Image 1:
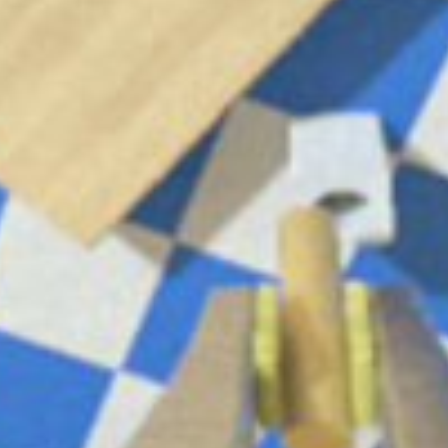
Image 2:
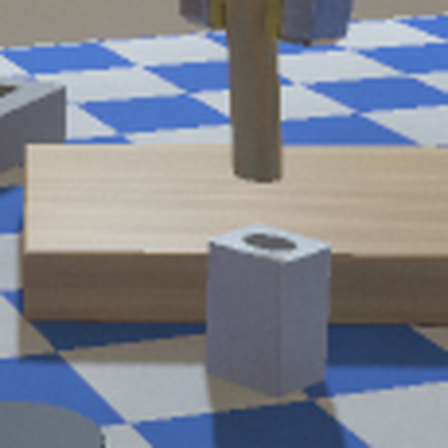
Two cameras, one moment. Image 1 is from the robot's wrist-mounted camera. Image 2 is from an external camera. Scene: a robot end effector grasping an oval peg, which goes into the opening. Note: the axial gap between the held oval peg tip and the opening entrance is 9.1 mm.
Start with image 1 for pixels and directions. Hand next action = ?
Swing the oval peg's rear end 7° toward the viewer, pivoting on its tip. Move the oval peg 5.0 mm to the right and 3.2 mm away from the viewer. Then push it straight in.
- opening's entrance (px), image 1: (341, 209)
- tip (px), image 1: (308, 222)
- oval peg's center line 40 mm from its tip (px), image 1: (318, 433)
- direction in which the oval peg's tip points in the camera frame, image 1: [0.03, -0.46, 0.89]
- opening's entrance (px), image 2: (269, 242)
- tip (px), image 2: (257, 174)
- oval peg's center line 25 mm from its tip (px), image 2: (251, 17)
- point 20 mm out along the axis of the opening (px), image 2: (274, 114)
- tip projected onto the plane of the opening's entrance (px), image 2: (255, 230)
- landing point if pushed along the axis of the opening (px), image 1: (306, 192)
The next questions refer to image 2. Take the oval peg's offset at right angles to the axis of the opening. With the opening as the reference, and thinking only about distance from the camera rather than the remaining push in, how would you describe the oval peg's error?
Further from the camera than the target
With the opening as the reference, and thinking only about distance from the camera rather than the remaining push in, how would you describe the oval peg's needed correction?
Closer to the camera
